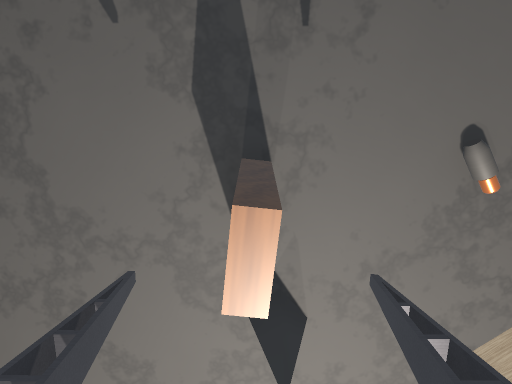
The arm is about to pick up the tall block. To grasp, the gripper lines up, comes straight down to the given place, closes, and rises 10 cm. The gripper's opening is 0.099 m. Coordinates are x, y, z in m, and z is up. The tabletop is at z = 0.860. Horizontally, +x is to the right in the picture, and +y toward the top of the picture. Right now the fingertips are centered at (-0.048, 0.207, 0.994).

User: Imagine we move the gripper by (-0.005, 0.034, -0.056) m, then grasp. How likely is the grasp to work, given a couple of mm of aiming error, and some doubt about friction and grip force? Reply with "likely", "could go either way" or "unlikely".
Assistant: could go either way
